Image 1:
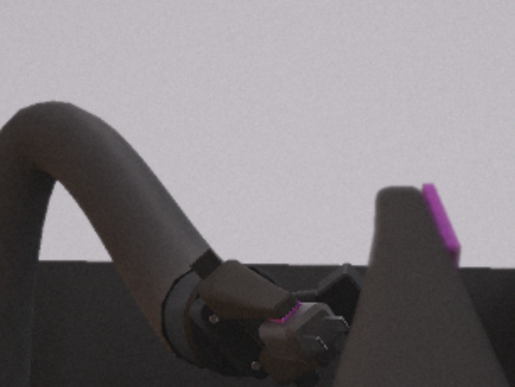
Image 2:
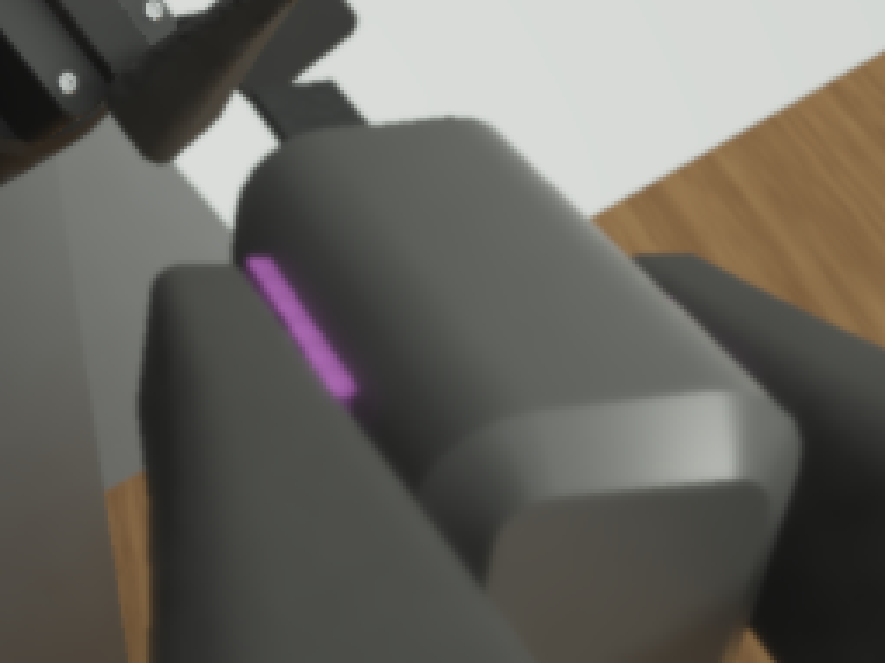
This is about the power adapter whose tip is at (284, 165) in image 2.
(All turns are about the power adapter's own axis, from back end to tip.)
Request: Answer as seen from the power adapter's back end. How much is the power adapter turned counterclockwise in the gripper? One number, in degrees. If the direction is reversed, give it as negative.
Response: +6
